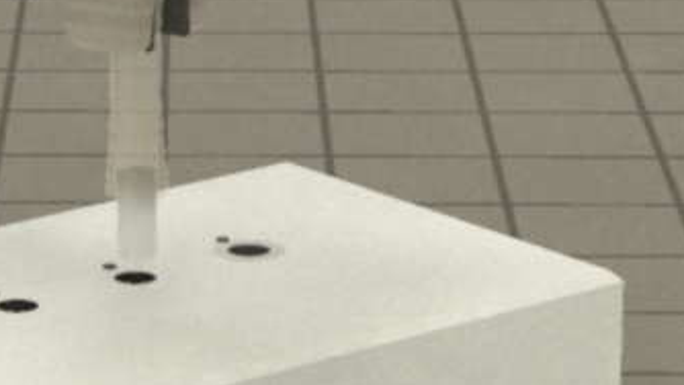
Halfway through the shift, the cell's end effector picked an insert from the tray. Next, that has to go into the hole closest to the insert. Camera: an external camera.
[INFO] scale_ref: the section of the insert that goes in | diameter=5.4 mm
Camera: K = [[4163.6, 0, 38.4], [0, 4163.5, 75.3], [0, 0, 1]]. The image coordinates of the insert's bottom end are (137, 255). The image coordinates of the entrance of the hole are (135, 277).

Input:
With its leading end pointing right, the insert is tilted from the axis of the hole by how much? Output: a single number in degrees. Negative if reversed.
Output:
1

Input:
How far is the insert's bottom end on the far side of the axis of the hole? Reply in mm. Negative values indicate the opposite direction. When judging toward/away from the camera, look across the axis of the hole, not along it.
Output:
-2.7

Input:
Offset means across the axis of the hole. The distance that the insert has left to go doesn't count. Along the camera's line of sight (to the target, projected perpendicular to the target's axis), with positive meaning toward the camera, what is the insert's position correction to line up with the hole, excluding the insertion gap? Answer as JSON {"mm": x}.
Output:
{"mm": -2.7}

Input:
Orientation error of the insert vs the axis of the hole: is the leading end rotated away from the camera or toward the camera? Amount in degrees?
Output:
away, 1°

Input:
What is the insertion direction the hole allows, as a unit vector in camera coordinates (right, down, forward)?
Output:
[0.01, 0.97, 0.26]

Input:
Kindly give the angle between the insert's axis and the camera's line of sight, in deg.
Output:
72°

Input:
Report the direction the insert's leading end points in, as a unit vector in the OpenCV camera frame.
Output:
[0.02, 0.96, 0.27]

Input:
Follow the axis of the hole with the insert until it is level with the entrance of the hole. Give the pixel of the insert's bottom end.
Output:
(137, 283)

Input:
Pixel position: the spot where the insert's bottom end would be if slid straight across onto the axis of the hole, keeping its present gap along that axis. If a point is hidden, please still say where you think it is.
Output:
(135, 249)
